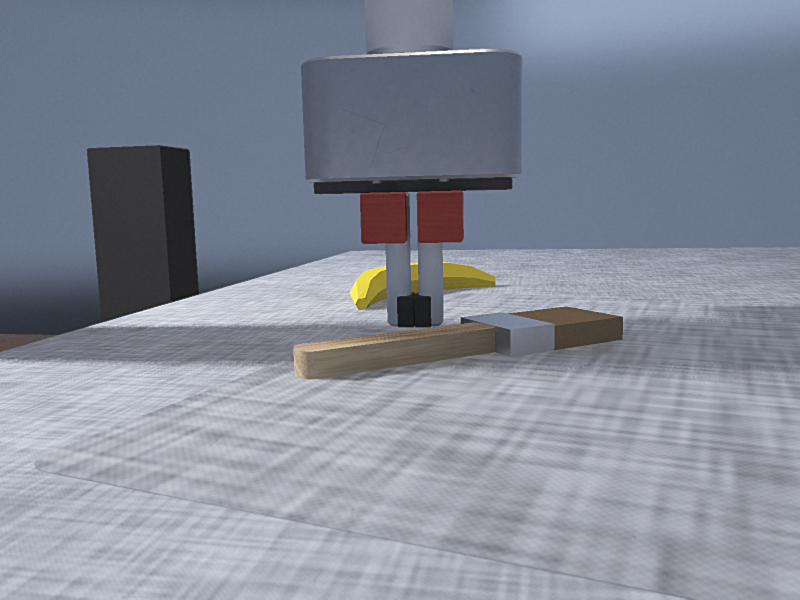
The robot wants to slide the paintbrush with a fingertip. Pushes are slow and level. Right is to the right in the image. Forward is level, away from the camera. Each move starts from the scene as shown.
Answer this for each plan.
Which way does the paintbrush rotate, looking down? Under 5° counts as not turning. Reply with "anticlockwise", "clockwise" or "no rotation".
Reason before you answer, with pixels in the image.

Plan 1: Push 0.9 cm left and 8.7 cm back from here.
Center of mass: (487, 336)
Path: (415, 324) to (397, 362)
Looking along the push, its line passes 3.8 cm right of the center of mass.
Pushing on the right turns it counterclockwise.
Answer: anticlockwise

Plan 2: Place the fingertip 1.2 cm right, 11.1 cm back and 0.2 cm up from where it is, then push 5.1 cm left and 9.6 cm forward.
Center of mass: (487, 336)
Path: (453, 370) to (340, 327)
Looking along the push, its line passes 5.7 cm left of the center of mass.
Pushing on the left turns it clockwise.
Answer: clockwise
